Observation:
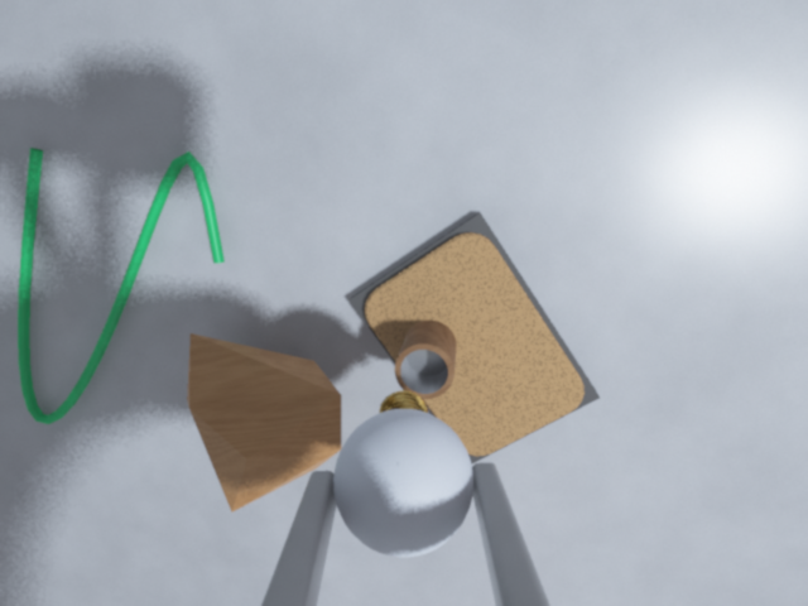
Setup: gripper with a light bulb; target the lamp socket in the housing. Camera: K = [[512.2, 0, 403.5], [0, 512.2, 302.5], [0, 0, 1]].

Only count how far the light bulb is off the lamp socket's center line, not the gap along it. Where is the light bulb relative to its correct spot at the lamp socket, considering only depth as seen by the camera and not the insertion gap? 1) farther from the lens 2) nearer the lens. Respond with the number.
1

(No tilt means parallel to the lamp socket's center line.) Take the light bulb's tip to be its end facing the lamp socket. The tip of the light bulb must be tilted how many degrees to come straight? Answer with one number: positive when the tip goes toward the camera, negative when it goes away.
+2°

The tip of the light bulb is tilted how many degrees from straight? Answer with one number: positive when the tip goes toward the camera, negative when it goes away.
-2°

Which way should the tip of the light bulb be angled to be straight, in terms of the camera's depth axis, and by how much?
Toward the camera, 2°

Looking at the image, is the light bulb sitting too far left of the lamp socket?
Yes

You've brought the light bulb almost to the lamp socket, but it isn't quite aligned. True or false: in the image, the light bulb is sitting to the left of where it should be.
True

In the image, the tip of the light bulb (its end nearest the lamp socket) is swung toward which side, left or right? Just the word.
left
